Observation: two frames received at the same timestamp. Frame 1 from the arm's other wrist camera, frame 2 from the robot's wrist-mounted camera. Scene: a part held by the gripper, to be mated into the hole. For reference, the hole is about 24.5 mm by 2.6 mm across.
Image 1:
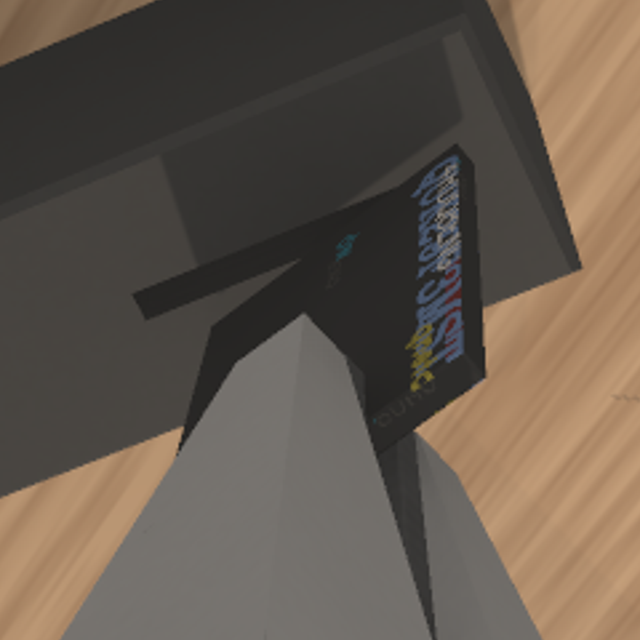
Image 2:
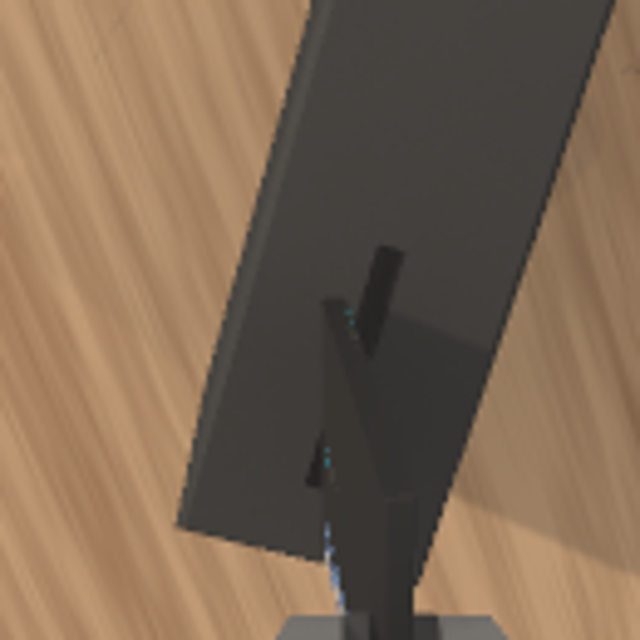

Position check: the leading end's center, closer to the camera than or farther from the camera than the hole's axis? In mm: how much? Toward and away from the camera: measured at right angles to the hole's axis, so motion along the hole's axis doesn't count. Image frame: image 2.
4.2 mm farther
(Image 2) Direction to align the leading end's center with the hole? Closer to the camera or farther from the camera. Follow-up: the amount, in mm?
4.2 mm closer
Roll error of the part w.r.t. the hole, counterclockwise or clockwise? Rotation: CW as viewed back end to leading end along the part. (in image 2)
Counterclockwise
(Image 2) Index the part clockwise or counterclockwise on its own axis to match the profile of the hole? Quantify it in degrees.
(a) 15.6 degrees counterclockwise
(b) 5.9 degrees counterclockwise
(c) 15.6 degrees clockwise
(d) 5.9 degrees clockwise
c
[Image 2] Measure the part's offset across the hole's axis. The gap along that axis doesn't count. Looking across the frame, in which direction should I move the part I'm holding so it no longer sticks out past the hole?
To the right.
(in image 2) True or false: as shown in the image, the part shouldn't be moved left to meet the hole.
True
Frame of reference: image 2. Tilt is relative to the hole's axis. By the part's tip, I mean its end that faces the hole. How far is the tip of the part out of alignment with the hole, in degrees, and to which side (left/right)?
8.4 degrees, left
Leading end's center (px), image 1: (341, 245)
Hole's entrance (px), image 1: (282, 249)
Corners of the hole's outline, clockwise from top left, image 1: (131, 293), (422, 176), (436, 204), (145, 320)
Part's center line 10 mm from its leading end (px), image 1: (333, 306)
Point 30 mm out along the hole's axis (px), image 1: (280, 521)
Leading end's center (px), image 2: (333, 421)
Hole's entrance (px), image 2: (354, 371)
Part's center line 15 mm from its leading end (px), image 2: (359, 514)
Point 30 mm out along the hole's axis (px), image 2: (356, 568)
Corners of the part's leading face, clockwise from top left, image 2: (320, 298), (344, 296), (344, 538), (321, 540)
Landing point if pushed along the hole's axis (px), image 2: (333, 413)
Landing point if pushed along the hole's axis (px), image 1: (340, 234)
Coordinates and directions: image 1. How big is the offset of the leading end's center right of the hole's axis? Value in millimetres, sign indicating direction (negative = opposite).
+4.5
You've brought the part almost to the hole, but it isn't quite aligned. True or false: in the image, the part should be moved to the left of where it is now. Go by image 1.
True
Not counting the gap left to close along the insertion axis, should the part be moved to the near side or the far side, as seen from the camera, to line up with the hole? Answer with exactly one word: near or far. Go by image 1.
far
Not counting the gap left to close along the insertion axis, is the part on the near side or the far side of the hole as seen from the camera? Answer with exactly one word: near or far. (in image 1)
near
